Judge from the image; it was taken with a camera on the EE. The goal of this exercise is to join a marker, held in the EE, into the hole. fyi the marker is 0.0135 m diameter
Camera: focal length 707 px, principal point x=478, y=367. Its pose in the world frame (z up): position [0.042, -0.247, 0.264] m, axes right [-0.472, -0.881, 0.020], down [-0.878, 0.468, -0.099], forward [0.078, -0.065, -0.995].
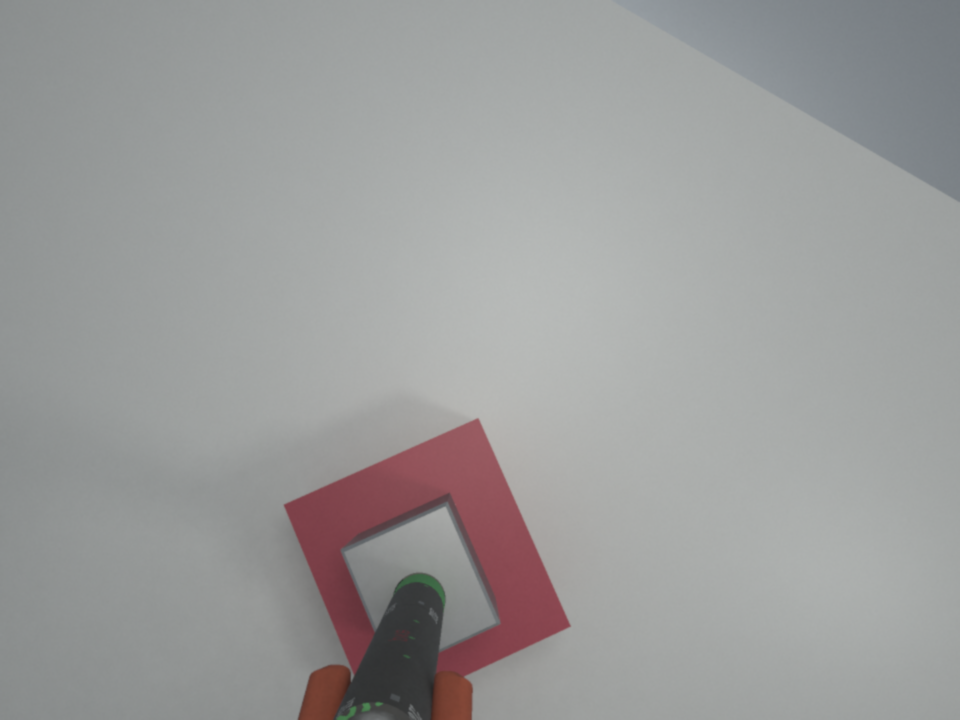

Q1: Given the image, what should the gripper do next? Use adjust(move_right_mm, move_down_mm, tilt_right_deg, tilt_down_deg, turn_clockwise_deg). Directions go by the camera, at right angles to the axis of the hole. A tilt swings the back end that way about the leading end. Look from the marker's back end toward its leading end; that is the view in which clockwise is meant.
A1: adjust(-0.1, 0.0, 0, 1, 0)

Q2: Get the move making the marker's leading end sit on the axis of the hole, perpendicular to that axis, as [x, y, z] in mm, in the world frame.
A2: [0.0, 0.1, 0.0]

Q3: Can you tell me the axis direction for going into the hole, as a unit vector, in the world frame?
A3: [0.00, 0.00, -1.00]
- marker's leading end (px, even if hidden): x=419, y=599
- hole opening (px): x=419, y=599
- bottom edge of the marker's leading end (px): x=419, y=622
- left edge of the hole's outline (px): x=392, y=599
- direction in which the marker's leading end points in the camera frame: [-0.02, 0.11, 0.99]

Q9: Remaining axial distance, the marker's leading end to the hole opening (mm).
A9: Unclear when looking along the axis: probably 0 to 9 mm. A side view would settle it.
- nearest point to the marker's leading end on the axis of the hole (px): x=419, y=599
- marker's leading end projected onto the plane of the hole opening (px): x=419, y=599
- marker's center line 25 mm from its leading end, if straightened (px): x=412, y=624
